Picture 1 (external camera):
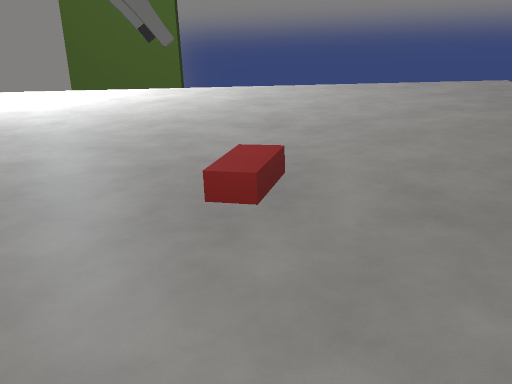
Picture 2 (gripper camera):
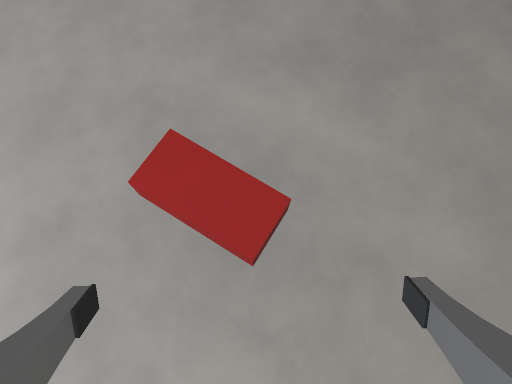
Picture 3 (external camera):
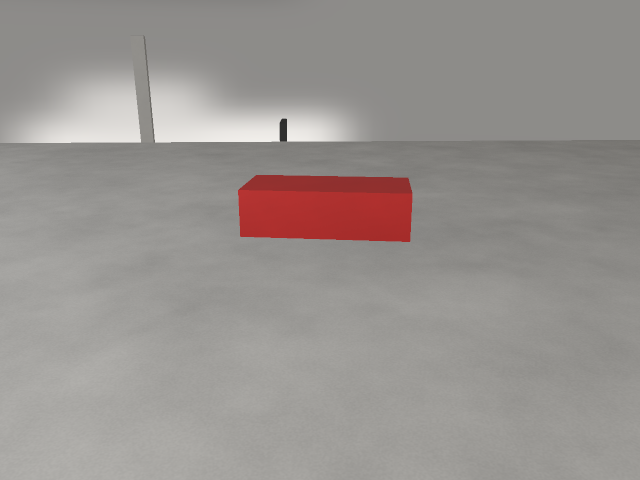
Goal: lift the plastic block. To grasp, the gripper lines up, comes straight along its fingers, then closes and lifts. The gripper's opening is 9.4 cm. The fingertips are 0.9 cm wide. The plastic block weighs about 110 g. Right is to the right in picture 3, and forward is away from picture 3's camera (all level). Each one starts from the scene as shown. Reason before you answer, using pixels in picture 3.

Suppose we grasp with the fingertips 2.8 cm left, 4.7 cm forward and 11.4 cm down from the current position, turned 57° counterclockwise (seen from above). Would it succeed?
Open fingertips: (372, 224) and (374, 186)
Their height above the table: 1.6 cm
Way in: clear.
The fingers overlap it by 1.6 cm from their tips.
Width at the pads: 4.5 cm
Once gripped, the pads press on it head-on.
Weight: about 110 g
Center of mass: (327, 205)
The pads can hold that.
Answer: Yes

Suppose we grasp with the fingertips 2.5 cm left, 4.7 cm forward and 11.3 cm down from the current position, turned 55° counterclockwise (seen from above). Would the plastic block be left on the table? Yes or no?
Open fingertips: (375, 221) and (381, 184)
Their height above the table: 1.8 cm
Way in: clear.
The fingers overlap it by 1.4 cm from their tips.
Width at the pads: 4.6 cm
Once gripped, the pads press on it head-on.
Weight: about 110 g
Center of mass: (327, 205)
The pads can hold that.
Answer: No

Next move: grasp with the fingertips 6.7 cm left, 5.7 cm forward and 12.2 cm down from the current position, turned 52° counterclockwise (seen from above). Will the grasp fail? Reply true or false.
Open fingertips: (289, 233) and (322, 194)
Their height above the table: 0.9 cm
Way in: clear.
The fingers overlap it by 2.5 cm from their tips.
Width at the pads: 4.6 cm
Once gripped, the pads press on it head-on.
Weight: about 110 g
Center of mass: (327, 205)
The pads can hold that.
Answer: false

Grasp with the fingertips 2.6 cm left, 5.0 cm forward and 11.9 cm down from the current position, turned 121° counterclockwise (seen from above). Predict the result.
Open fingertips: (309, 199) and (453, 220)
Their height above the table: 1.2 cm
Way in: a finger hits the plastic block at (309, 187).
Answer: A finger hits the plastic block on the way in.

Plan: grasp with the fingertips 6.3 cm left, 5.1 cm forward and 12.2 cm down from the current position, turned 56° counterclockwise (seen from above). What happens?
Open fingertips: (302, 237) and (323, 196)
Their height above the table: 0.8 cm
Way in: clear.
The fingers overlap it by 2.6 cm from their tips.
Width at the pads: 4.5 cm
Once gripped, the pads press on it head-on.
Weight: about 110 g
Center of mass: (327, 205)
The pads can hold that.
Answer: It's held firmly, and lifts cleanly.
